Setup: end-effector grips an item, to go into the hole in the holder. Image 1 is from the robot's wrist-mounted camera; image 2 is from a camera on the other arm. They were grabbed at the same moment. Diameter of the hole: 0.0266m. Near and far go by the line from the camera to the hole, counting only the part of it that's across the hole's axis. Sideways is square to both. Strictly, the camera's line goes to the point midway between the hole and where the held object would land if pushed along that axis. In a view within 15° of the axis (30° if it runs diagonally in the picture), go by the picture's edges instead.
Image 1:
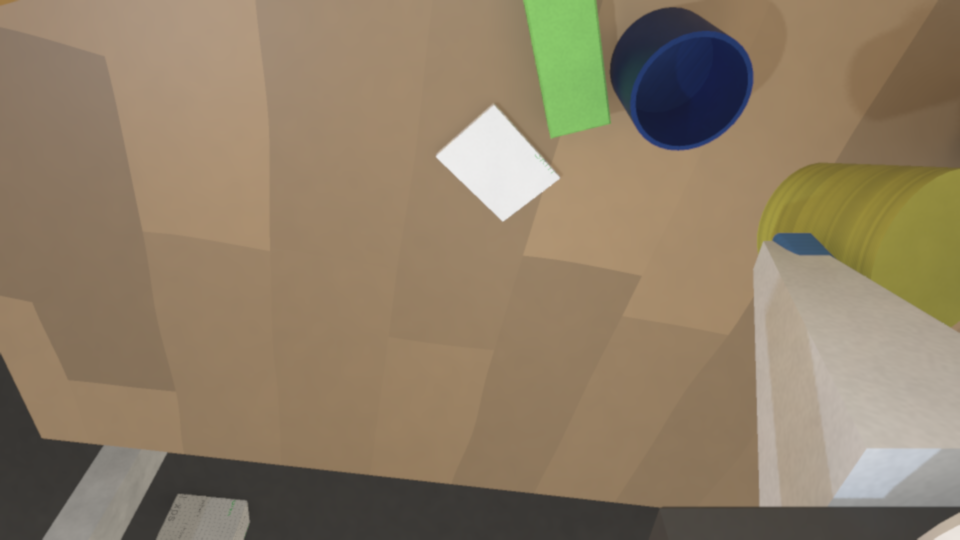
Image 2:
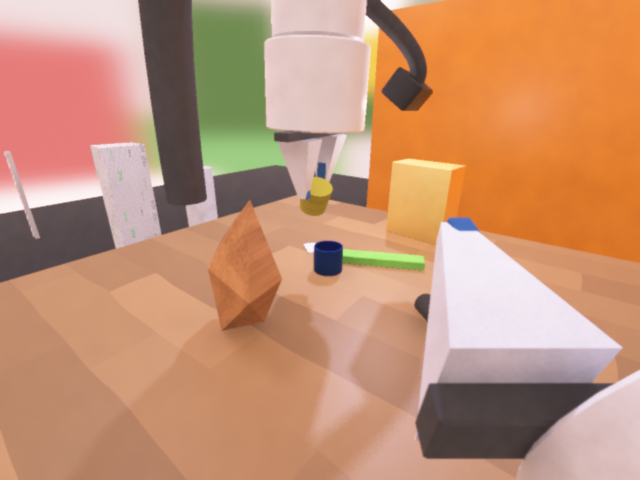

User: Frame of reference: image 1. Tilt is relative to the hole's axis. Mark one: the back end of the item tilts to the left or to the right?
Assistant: right

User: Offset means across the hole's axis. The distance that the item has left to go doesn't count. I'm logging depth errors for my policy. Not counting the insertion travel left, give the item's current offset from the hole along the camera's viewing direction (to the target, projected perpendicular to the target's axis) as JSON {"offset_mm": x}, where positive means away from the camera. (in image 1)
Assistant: {"offset_mm": 16.8}

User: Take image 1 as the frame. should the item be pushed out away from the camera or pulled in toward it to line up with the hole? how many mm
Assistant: pulled in toward the camera, 16.8 mm
